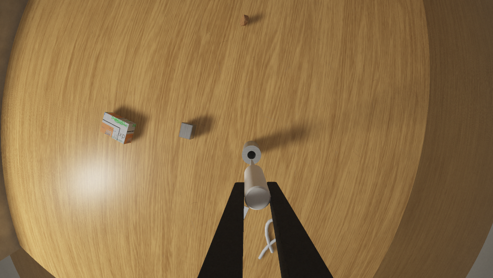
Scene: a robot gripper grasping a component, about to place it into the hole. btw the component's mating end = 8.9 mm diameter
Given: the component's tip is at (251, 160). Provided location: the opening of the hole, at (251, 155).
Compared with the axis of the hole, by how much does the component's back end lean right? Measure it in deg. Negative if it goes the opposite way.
1

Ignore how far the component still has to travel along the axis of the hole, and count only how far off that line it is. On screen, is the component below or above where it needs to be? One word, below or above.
below

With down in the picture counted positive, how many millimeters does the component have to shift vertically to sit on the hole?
-3.9 mm

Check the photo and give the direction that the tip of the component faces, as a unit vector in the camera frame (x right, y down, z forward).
[-0.01, -0.12, 0.99]

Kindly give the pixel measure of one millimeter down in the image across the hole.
0.9

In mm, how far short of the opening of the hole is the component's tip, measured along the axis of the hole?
Can't tell exactly from nearly end-on: about 4 to 28 mm. A side view would help.

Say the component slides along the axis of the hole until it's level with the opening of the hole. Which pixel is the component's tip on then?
(251, 158)
